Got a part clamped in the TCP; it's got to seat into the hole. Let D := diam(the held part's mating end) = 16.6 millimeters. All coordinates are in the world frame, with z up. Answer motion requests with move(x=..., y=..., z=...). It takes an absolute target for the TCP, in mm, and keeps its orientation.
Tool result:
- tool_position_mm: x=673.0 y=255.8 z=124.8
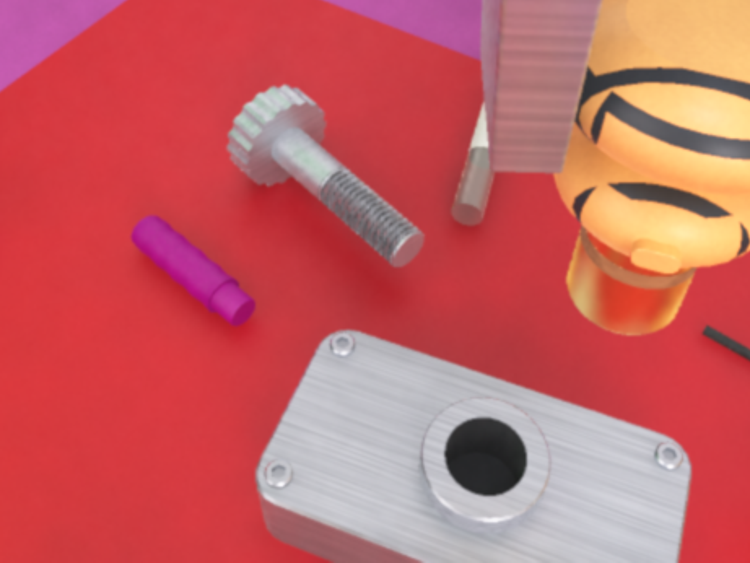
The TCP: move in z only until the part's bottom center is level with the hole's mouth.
move(x=673.0, y=255.8, z=61.3)
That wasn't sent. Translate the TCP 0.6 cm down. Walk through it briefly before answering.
Now at x=673.0 y=255.8 z=124.8
Move by x=0.0 y=0.0 z=-6.0
x: 673.0 + 0.0 = 673.0
y: 255.8 + 0.0 = 255.8
z: 124.8 - 6.0 = 118.8
Answer: move(x=673.0, y=255.8, z=118.8)
